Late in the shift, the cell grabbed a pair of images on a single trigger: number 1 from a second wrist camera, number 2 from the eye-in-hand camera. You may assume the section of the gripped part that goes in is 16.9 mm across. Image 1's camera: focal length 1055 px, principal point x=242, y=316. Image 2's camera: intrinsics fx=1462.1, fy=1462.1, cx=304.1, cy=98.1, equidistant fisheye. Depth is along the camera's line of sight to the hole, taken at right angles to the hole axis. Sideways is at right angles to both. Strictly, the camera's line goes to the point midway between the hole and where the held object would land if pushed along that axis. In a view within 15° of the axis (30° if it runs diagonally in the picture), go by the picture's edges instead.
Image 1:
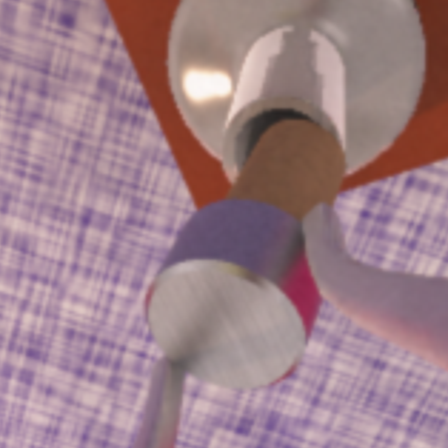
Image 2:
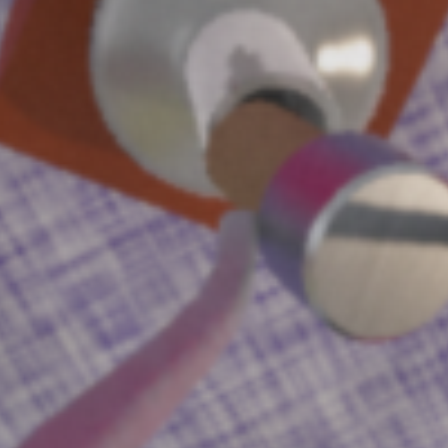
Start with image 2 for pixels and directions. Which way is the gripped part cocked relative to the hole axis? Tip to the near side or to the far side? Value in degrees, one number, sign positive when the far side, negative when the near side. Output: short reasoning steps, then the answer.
Tip at x=253, y=151
30 mm back along its center line: x=340, y=217
If it were straight, that would be at x=278, y=220
The difference has a component of 23.2 px to the far side
At about 7.08 px/mm, that's 23.2 / 7.08 = 3.3 mm
Its tail end leans asin(3.3 / 30) = 6° that way, so its tip points to the near side
Answer: -6

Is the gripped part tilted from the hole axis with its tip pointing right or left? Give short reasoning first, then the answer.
Tip at x=253, y=151
30 mm back along its center line: x=340, y=217
If it were straight, that would be at x=278, y=220
The difference has a component of 58.8 px right
At about 7.64 px/mm, that's 58.8 / 7.64 = 7.7 mm
Its tail end leans asin(7.7 / 30) = 15° that way, so its tip points left
Answer: left

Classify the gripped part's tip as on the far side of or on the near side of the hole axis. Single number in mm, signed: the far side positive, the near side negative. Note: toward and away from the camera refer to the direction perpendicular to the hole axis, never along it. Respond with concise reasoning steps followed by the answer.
Image 2: tip at x=253, y=151, hole at x=275, y=139
Image 1: tip at x=301, y=159, hole at x=281, y=154
Let g be the gap along the axis, d the offset away from image 2's camera, and s the offset to the right in image 2
s ≈ -3.8 mm
In image 2 it looks 0.3 mm out along the axis: 0.32 g + 0.95 d + 0.03 s = 0.3
In image 1 it looks 0.4 mm out along the axis: 0.37 g - 0.26 d + 0.89 s = 0.4
Solving: g = 8.5 mm, d = -2.4 mm
Answer: -2.4
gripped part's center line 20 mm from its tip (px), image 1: x=269, y=227
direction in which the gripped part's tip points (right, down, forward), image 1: [0.28, -0.64, 0.72]
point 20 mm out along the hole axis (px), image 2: x=292, y=180
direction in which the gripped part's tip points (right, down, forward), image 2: [-0.41, -0.26, 0.87]
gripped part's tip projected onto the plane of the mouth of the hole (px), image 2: x=247, y=135
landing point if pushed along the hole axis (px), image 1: x=303, y=141

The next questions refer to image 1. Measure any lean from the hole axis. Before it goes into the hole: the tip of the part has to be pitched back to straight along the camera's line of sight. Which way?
Away from the lens

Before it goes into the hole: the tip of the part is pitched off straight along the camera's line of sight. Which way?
Toward the lens
